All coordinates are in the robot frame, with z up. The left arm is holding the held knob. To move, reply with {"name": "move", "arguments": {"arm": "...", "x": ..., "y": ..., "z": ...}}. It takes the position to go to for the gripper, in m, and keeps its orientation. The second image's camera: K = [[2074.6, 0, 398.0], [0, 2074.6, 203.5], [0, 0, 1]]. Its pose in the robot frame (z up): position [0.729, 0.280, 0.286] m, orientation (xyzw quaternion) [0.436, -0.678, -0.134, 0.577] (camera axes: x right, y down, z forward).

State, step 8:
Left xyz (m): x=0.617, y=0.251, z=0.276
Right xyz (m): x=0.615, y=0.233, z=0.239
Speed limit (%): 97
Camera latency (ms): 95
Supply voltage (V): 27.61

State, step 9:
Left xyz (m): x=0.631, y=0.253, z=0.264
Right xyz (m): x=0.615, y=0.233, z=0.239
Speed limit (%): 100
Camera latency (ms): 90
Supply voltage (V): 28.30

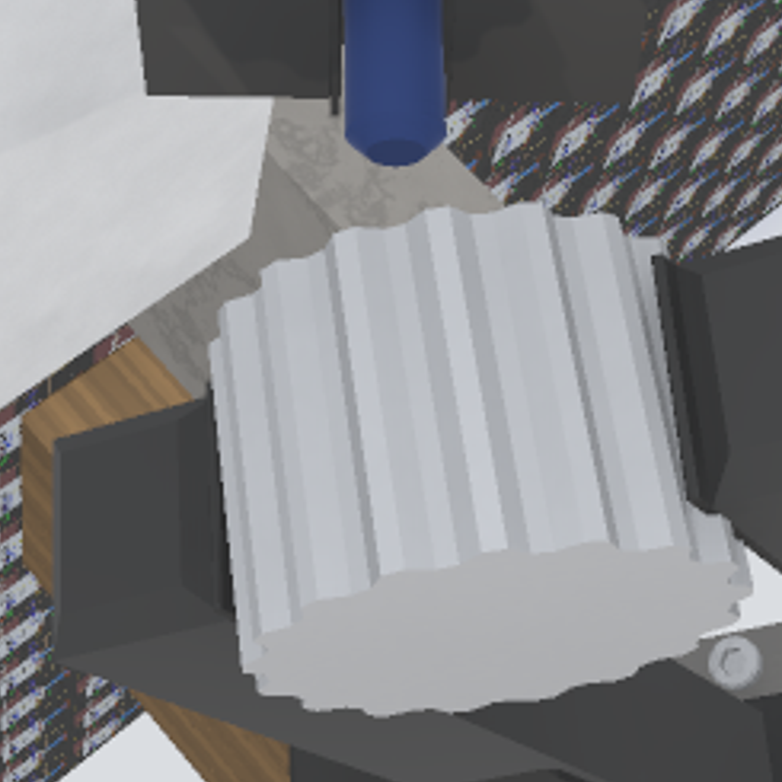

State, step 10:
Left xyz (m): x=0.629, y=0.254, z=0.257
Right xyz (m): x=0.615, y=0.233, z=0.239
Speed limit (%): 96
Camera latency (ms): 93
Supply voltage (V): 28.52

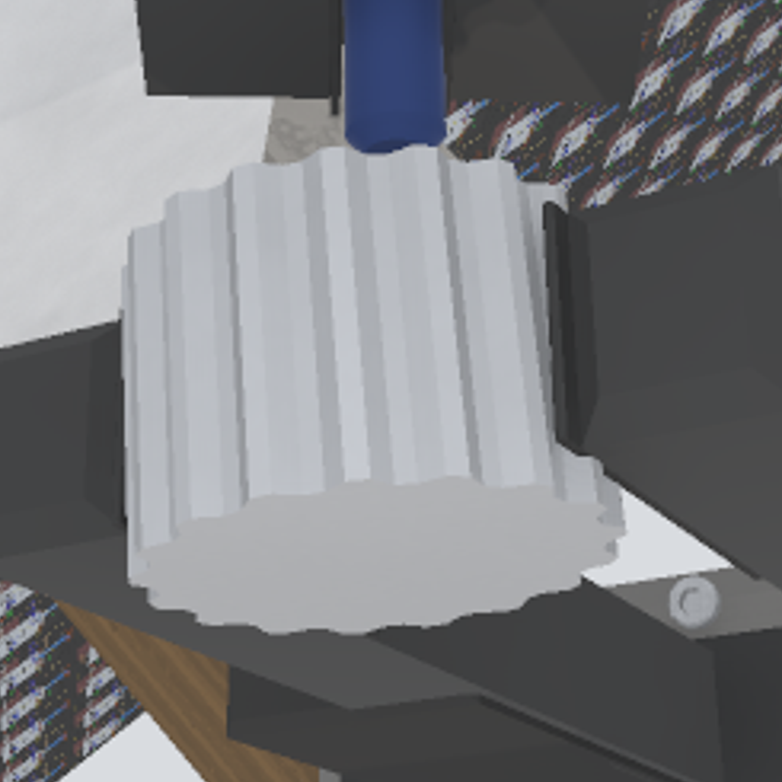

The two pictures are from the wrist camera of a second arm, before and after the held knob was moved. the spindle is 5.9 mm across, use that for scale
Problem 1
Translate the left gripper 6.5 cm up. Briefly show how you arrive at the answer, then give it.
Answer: Now at x=0.629, y=0.254, z=0.257
Move by x=0.000, y=0.000, z=0.065
x: 0.629 + 0.000 = 0.629
y: 0.254 + 0.000 = 0.254
z: 0.257 + 0.065 = 0.322
Answer: {"name": "move", "arguments": {"arm": "left", "x": 0.629, "y": 0.254, "z": 0.322}}
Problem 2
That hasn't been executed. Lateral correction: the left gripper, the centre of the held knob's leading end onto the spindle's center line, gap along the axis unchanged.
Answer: {"name": "move", "arguments": {"arm": "left", "x": 0.626, "y": 0.252, "z": 0.259}}
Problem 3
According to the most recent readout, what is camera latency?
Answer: 93 ms
